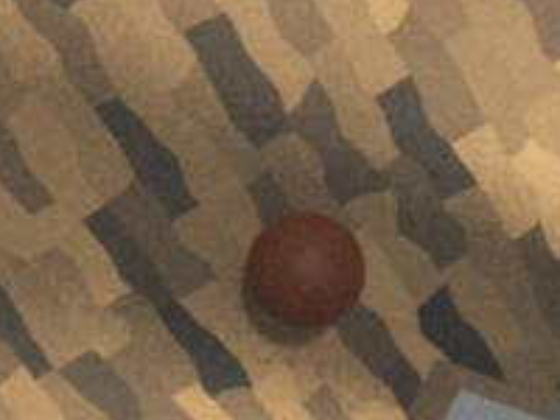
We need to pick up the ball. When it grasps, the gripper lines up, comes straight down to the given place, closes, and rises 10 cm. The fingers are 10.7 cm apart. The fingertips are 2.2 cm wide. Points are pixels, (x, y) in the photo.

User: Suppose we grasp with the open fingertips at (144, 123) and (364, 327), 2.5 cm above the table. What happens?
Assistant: It's held firmly, and lifts cleanly.
